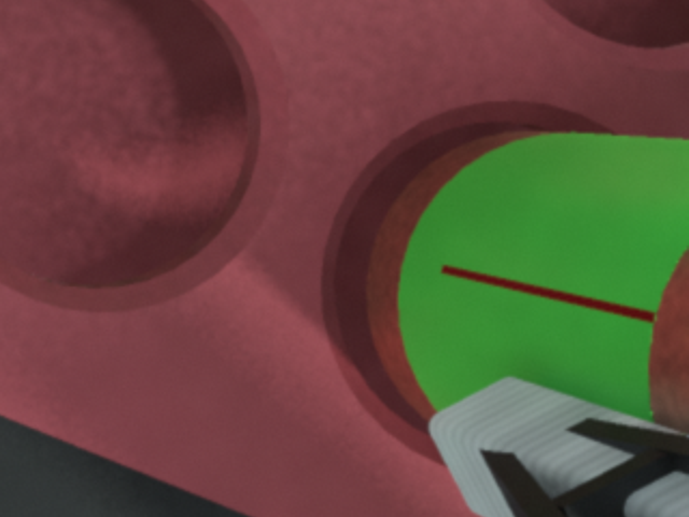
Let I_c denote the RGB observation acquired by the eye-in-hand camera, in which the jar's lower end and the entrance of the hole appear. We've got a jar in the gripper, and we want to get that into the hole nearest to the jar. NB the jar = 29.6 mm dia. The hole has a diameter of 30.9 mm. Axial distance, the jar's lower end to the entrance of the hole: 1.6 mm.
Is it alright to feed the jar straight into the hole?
Yes. It's lined up and straight, so slide it straight in.
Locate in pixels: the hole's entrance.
(510, 289)
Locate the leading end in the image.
(518, 291)
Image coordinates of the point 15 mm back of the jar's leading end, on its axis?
(608, 312)
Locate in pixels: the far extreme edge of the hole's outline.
(673, 328)
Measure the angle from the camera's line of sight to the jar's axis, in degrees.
27
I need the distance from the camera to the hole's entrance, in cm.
19.2 cm
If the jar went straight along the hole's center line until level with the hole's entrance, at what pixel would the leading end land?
(510, 289)
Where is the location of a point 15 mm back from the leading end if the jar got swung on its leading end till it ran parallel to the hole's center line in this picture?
(607, 312)
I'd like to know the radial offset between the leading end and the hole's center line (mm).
0
